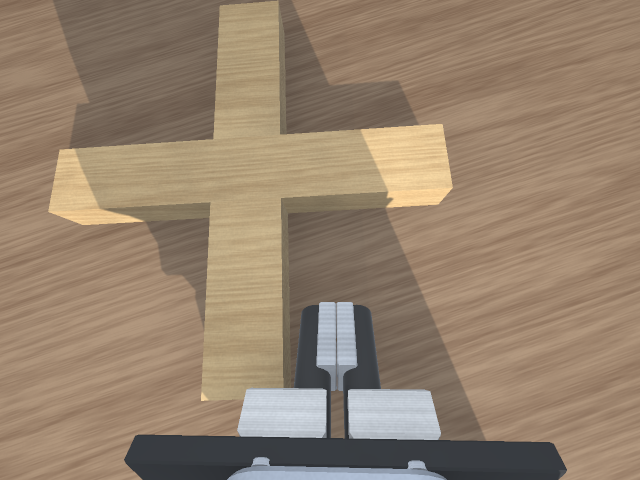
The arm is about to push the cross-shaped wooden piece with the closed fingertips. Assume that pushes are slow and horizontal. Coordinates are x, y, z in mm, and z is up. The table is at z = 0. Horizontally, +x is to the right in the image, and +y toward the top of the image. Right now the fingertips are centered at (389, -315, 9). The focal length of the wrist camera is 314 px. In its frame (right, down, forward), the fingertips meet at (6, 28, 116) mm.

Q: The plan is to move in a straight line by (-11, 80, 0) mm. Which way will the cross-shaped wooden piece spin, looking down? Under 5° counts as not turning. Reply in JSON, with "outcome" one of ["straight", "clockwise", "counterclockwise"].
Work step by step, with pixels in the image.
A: The push goes from (336, 315) to (309, 126).
In the image, it goes mostly up.
The center of mass is at (251, 177).
The push's line passes right of the center of mass.
Pushing up, right of the center of mass, turns it counterclockwise.
Answer: {"outcome": "counterclockwise"}
